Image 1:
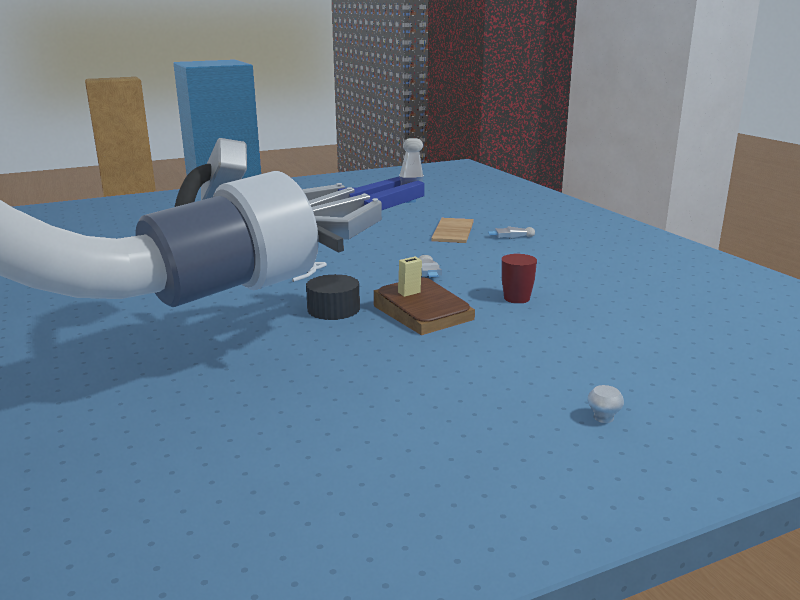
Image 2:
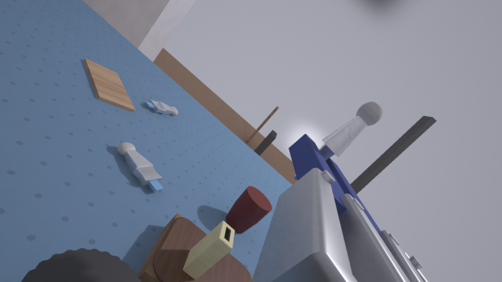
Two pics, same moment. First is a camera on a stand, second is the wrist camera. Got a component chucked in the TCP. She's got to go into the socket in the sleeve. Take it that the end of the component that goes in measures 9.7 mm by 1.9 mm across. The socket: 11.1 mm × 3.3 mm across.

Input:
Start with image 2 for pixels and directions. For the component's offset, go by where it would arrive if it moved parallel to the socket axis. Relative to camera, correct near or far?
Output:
Far
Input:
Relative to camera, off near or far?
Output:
Near
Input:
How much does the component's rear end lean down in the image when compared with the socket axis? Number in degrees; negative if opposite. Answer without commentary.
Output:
0
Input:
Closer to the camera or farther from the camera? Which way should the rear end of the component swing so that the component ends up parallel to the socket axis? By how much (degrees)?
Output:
0 degrees
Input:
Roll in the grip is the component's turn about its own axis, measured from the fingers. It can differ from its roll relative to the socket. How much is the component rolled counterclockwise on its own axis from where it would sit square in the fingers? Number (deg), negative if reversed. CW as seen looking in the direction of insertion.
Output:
-25
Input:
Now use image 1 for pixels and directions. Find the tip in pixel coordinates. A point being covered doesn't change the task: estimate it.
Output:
(410, 202)
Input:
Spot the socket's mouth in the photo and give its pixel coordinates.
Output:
(410, 260)
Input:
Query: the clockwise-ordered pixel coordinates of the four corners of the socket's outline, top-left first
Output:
(404, 260), (414, 258), (416, 259), (406, 261)
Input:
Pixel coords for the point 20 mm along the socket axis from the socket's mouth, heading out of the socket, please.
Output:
(411, 240)
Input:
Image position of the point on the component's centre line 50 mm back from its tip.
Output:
(412, 147)
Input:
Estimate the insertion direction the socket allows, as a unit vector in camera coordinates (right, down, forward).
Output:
[-0.04, 0.90, 0.44]
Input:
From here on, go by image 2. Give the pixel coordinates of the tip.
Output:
(295, 177)
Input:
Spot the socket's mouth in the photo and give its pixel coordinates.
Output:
(227, 233)
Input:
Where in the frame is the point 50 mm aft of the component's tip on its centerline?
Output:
(366, 116)
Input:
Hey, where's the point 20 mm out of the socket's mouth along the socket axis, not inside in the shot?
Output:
(250, 214)
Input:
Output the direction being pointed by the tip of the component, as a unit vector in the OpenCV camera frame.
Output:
[-0.71, 0.67, 0.22]
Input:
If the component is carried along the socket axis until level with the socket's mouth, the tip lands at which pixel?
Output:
(226, 237)
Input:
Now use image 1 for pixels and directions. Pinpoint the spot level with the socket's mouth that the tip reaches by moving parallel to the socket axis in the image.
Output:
(407, 260)
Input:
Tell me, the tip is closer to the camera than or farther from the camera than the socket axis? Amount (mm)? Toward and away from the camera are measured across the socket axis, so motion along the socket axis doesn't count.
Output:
closer, 2 mm
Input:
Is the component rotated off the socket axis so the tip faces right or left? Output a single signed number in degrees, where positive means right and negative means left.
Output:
0
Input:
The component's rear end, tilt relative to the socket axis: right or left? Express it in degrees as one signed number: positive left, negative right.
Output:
0
